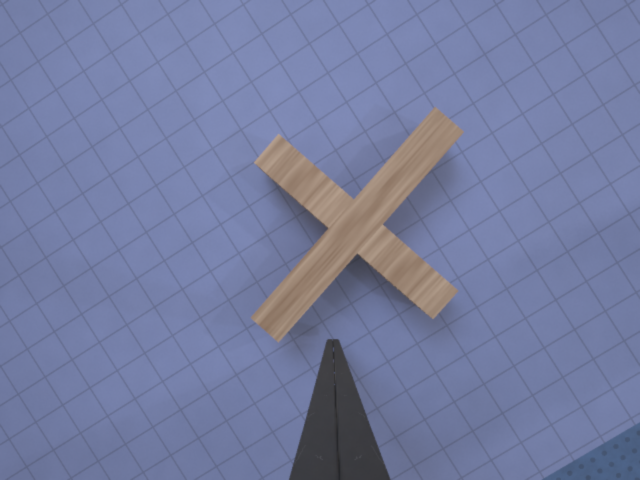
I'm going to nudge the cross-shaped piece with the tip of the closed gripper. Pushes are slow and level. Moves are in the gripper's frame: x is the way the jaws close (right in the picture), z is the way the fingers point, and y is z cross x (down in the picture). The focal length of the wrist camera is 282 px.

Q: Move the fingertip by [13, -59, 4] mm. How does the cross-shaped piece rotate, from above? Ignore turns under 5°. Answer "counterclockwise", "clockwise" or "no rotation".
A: no rotation
